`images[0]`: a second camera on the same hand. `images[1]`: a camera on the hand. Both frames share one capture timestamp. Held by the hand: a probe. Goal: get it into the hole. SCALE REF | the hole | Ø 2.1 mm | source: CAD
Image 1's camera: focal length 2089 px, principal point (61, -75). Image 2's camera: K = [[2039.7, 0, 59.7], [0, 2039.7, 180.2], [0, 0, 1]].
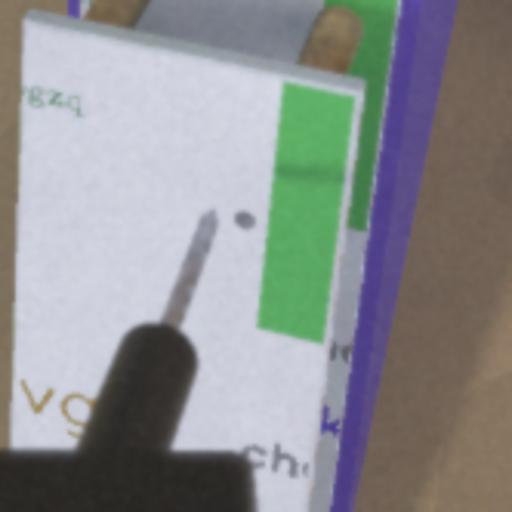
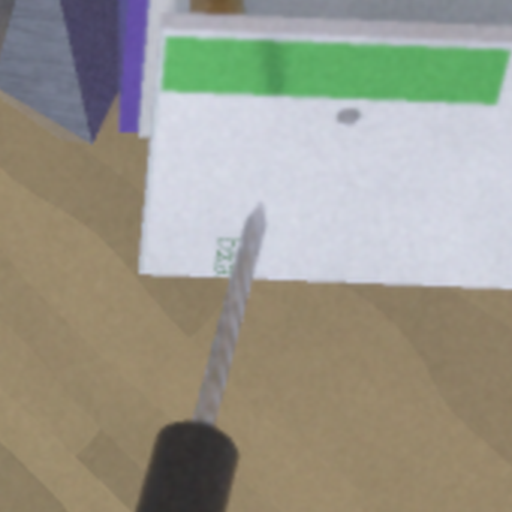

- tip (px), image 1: (213, 210)
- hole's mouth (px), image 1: (244, 221)
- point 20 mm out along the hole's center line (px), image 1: (188, 352)
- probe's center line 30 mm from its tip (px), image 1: (154, 367)
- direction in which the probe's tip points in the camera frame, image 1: [0.22, -0.28, 0.93]
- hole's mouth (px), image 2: (348, 117)
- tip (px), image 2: (261, 202)
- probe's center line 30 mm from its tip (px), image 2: (193, 463)
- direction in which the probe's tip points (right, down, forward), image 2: [0.24, -0.65, 0.72]
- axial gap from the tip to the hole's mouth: 9.7 mm
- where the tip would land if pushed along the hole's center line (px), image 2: (256, 122)
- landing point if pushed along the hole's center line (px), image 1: (240, 150)

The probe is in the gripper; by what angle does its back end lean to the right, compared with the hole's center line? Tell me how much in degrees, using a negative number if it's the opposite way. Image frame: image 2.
-11.7

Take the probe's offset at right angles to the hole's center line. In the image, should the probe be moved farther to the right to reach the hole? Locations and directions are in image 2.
Yes

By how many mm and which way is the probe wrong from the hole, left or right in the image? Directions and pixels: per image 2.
8.2 mm left

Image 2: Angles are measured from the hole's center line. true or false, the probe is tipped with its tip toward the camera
false

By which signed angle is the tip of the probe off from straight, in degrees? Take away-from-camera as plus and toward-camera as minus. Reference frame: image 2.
+7.1°
